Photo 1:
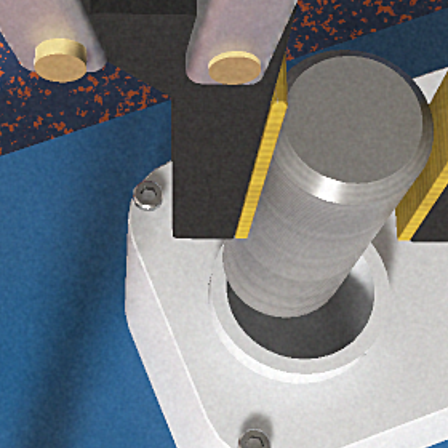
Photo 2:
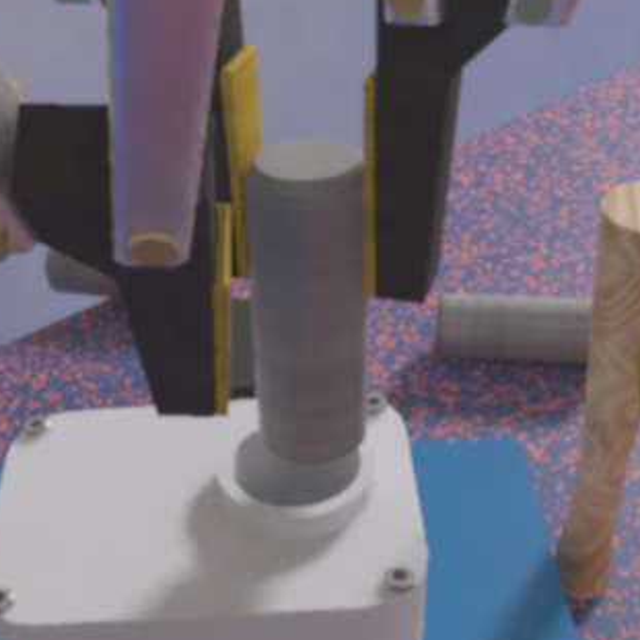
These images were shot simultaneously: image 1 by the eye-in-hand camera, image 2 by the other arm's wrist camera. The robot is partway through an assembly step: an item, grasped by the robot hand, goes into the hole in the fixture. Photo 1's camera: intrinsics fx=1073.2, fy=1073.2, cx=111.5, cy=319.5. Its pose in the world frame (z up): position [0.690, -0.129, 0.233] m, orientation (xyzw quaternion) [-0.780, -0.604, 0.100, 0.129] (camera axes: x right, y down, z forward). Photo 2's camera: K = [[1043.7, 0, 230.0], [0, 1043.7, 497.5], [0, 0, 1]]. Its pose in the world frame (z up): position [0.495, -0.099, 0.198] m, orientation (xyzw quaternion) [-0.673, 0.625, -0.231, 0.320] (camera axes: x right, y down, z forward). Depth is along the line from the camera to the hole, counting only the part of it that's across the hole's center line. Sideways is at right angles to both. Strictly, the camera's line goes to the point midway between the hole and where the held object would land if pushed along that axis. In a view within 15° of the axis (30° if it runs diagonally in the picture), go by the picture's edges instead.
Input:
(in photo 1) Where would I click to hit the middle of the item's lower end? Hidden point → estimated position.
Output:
(281, 262)
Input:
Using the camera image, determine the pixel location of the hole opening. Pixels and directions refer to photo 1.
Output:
(300, 288)
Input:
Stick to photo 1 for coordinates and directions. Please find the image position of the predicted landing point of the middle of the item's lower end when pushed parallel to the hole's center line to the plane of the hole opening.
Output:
(274, 280)
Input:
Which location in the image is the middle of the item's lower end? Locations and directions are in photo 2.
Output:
(312, 438)
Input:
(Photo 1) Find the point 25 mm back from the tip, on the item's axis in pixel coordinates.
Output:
(310, 204)
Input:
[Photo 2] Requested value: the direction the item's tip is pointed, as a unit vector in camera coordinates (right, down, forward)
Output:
[0.07, 0.76, 0.64]
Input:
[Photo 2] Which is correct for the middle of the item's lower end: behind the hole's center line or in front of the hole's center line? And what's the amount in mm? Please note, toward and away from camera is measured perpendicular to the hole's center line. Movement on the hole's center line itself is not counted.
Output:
2.8 mm in front
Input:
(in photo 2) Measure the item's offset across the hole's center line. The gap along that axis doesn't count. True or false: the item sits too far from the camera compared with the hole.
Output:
False
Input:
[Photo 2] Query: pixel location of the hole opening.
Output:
(295, 461)
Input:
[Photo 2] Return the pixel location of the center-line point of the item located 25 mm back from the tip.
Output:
(310, 315)
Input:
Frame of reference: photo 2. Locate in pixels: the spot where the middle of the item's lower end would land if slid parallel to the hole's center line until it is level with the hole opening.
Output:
(314, 470)
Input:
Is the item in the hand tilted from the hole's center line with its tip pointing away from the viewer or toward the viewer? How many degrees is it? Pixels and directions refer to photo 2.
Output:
4° toward
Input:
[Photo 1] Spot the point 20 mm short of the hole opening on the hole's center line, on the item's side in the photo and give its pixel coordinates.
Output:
(323, 240)
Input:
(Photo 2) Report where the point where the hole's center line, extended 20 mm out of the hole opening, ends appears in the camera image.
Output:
(289, 375)
